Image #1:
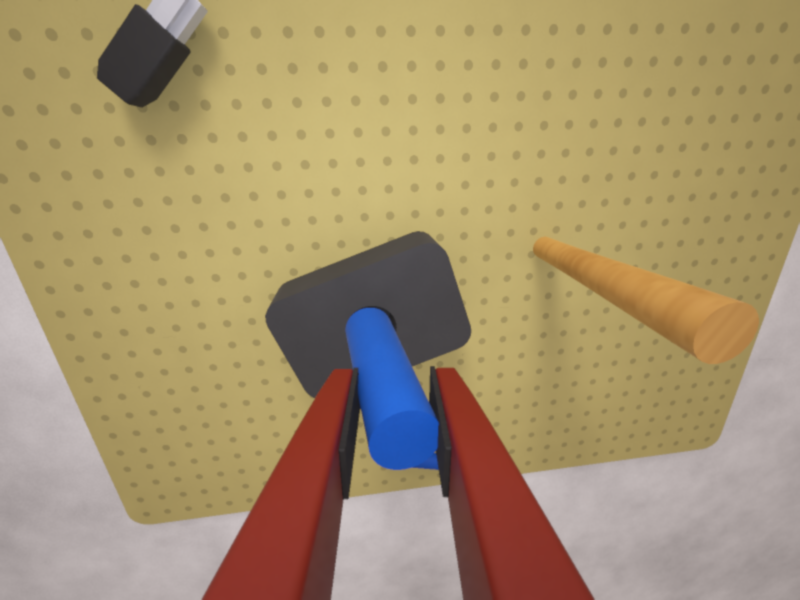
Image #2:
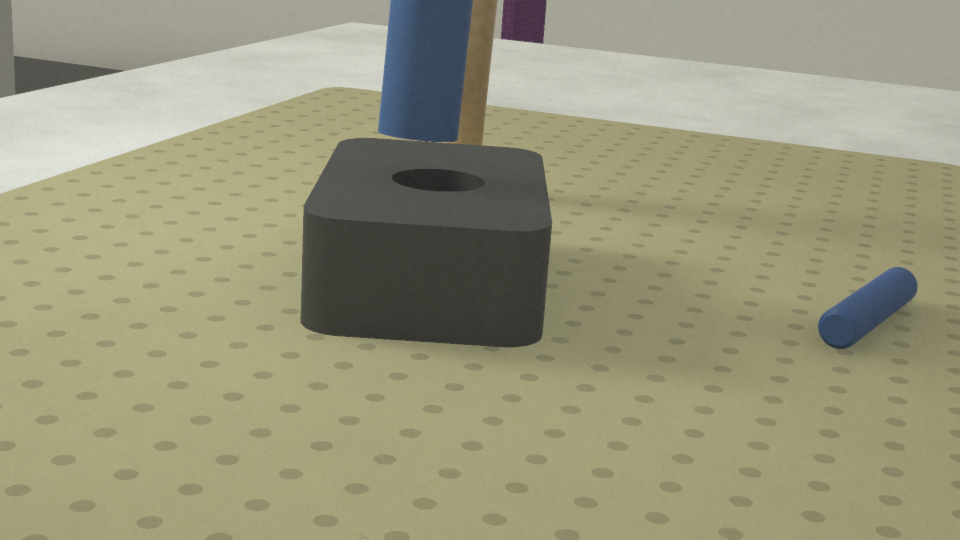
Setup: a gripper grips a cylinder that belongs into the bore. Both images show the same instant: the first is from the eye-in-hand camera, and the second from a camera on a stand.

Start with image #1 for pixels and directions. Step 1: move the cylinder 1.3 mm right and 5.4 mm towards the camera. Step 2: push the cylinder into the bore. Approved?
Not yet. That move goes the wrong way. Tilt the cylinder's back end 6 degrees left, pivoting on its leading end. Move the cylinder 1.3 mm right and 5.4 mm away from the camera. Then guide it straight in.
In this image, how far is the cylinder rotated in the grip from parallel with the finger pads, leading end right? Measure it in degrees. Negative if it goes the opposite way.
-12
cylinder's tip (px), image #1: (368, 328)
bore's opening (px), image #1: (371, 328)
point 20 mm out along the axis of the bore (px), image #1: (374, 350)
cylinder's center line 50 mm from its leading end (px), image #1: (393, 403)
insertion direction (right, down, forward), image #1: [-0.12, -0.37, 0.92]
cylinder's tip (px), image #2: (417, 135)
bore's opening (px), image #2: (438, 179)
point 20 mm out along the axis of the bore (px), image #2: (443, 98)
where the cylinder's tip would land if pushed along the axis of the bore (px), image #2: (415, 178)
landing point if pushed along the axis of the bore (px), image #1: (367, 318)
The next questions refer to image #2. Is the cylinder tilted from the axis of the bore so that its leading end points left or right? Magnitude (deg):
left, 3 degrees
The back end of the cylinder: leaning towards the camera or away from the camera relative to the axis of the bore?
away
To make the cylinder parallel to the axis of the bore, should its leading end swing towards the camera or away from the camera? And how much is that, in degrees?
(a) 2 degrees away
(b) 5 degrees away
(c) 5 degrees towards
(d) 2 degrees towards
b
